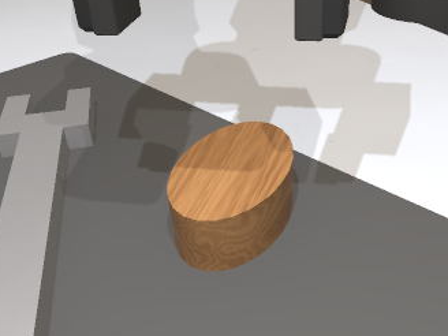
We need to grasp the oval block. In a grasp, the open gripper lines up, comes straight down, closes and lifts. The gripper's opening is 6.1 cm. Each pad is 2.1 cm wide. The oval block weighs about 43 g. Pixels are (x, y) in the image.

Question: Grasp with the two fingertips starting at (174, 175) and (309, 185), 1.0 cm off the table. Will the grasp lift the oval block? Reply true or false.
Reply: true
